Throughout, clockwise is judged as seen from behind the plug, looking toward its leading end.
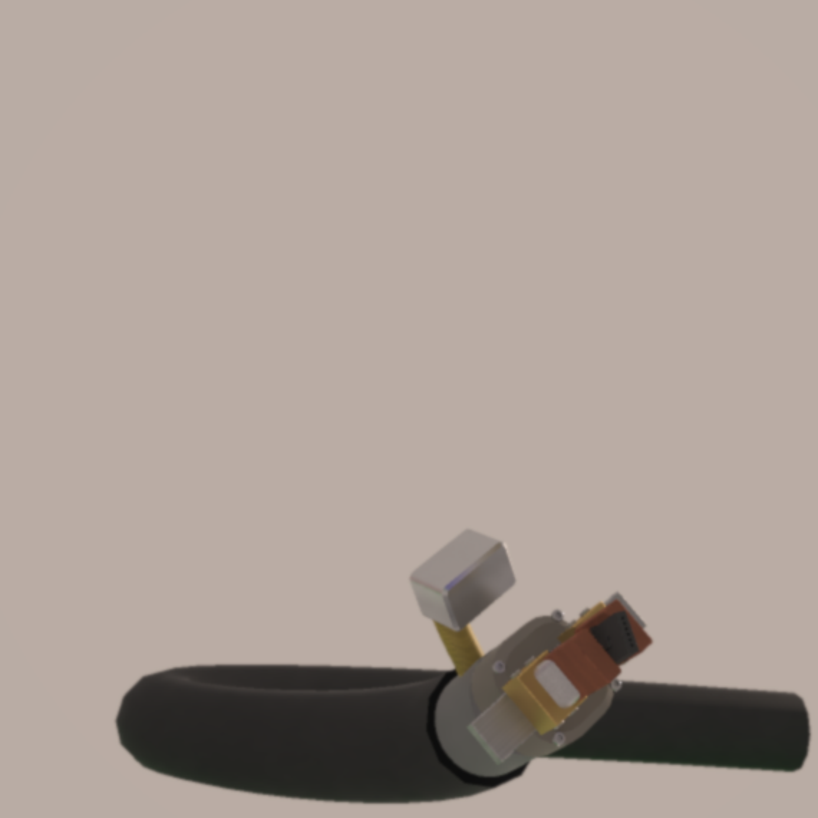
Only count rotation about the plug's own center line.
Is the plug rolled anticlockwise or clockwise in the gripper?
Anticlockwise
